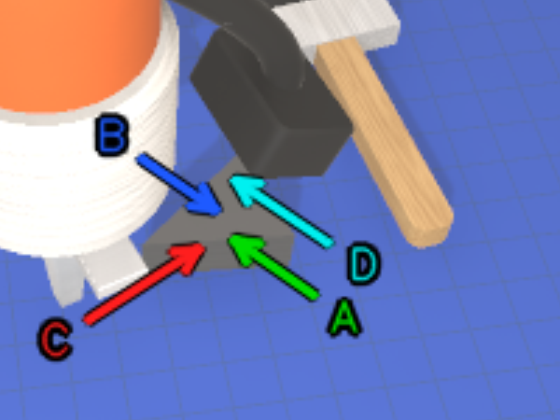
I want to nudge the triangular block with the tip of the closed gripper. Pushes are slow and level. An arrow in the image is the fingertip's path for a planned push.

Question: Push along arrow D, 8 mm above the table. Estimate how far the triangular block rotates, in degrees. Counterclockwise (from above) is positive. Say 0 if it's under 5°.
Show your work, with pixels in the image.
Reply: The push goes from (328, 243) to (235, 180).
In the image, it goes mostly left.
The center of mass is at (223, 225).
The push's line passes above the center of mass.
Pushing left, above the center of mass, turns it counterclockwise.
Answer: 15
